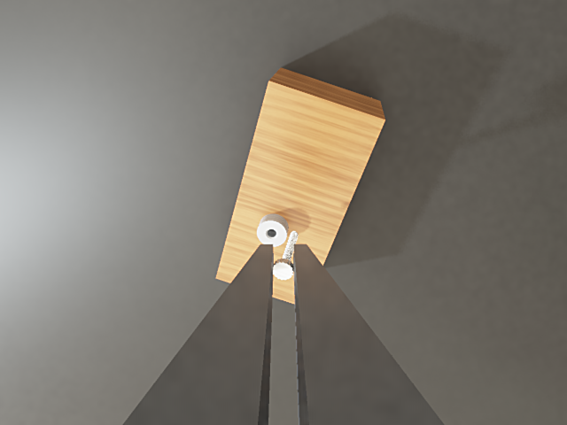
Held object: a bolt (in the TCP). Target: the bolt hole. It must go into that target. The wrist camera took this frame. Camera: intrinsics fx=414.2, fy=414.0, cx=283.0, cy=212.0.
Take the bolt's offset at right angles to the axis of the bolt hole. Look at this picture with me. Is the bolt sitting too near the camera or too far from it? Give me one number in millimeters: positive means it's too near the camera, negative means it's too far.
+6.6 mm
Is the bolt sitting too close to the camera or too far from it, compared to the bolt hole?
Too close
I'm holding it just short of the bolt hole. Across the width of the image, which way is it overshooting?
To the right.
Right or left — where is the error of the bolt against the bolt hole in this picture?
Right
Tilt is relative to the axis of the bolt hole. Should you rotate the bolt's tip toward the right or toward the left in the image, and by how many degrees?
Toward the left, 3°
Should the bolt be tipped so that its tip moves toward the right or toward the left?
Its tip should move toward the left.
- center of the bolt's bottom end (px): [294, 234]
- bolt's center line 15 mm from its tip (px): [287, 255]
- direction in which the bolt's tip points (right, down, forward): [0.19, -0.46, 0.87]
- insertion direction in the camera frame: [0.14, -0.47, 0.87]
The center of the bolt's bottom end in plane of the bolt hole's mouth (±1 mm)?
no
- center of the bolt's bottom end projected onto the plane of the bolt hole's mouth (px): [296, 226]
